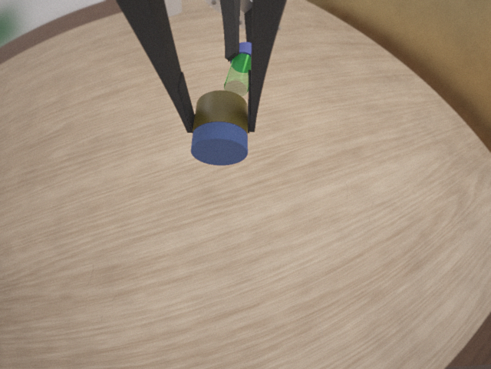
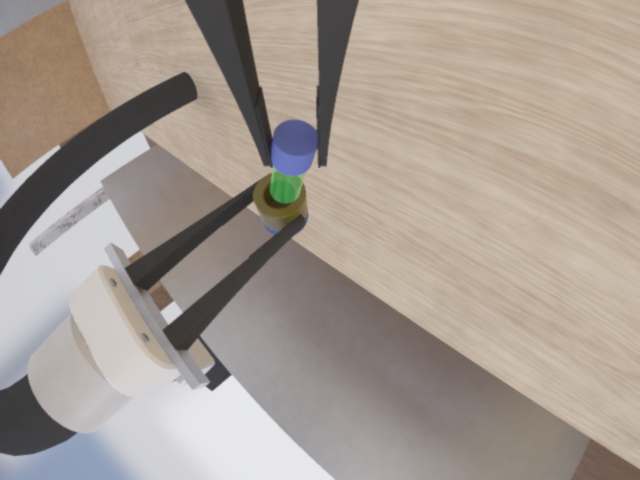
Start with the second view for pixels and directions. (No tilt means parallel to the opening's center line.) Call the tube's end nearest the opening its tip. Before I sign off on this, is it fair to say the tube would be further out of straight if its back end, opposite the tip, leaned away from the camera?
No

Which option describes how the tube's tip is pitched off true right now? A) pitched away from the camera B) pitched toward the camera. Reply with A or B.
A

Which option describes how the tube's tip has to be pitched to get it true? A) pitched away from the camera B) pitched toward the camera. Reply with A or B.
B

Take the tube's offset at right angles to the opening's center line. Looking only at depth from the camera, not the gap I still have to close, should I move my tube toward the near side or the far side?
Toward the far side.

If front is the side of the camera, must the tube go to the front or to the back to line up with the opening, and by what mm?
To the back, 6.4 mm.

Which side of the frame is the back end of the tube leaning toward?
Right

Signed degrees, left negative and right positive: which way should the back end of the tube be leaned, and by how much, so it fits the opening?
-11°

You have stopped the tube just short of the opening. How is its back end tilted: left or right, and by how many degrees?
Right, 11°

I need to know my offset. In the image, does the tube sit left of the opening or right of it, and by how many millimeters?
Right of it, 3.0 mm

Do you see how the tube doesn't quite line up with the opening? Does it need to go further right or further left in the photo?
It needs to go further left.

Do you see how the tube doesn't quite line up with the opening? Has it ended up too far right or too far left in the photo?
It's ended up too far right.
